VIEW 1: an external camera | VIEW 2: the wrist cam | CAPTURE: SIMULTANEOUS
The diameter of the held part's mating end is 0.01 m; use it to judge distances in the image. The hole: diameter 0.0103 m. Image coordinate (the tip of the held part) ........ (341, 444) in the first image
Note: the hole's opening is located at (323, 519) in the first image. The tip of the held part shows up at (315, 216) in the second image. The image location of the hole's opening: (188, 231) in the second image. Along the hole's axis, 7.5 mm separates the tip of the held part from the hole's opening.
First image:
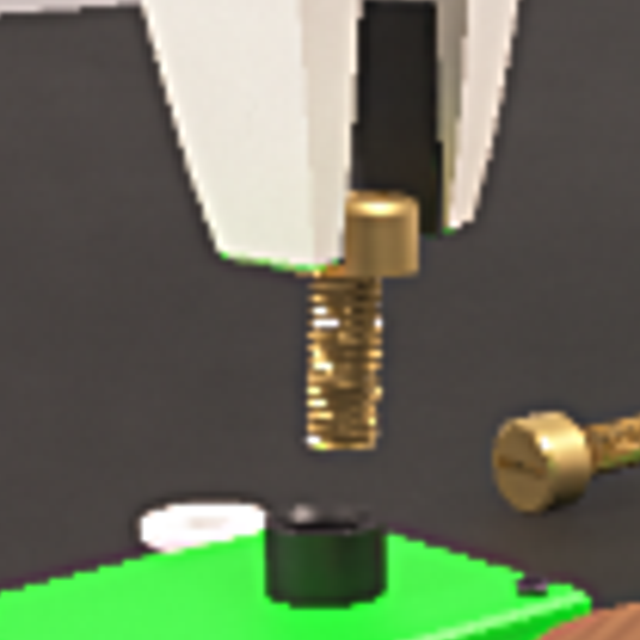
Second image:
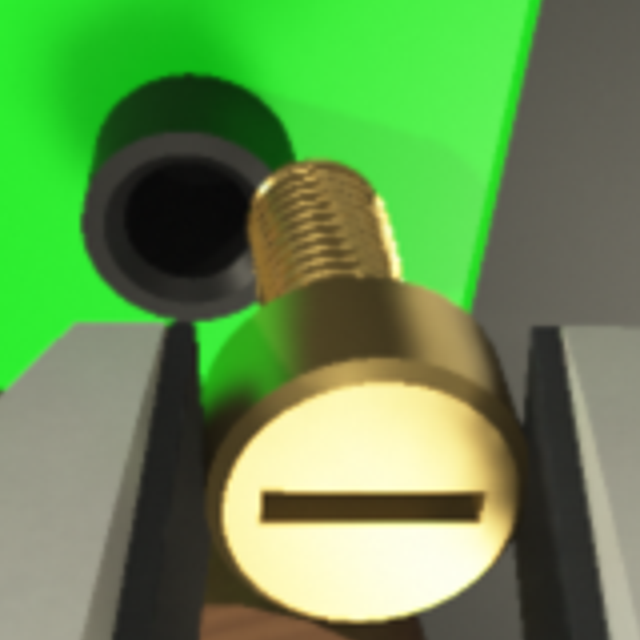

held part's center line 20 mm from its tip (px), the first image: (346, 300)
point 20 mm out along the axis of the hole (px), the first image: (319, 375)
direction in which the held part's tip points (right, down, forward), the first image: [-0.03, 0.98, 0.19]
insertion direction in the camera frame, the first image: [0.03, 0.97, 0.25]
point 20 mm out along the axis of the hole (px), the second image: (171, 375)
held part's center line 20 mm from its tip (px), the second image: (345, 370)
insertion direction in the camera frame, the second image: [-0.02, -0.62, 0.78]
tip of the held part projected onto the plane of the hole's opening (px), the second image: (315, 168)
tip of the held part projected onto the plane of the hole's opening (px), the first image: (342, 497)
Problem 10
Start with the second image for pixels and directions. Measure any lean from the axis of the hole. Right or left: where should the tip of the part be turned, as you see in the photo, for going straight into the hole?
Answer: right
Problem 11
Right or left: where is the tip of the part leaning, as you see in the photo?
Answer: left
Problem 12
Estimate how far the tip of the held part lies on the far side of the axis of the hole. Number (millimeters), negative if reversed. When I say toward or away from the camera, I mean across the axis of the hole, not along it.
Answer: -6.2
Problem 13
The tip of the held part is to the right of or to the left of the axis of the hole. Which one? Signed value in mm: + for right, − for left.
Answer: 9.5
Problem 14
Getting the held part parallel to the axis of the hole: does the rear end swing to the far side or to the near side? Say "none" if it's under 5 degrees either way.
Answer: none
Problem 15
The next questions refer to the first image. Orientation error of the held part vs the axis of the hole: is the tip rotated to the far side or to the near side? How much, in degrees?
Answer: 4 degrees to the near side
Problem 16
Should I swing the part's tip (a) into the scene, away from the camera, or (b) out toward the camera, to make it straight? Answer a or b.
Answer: a
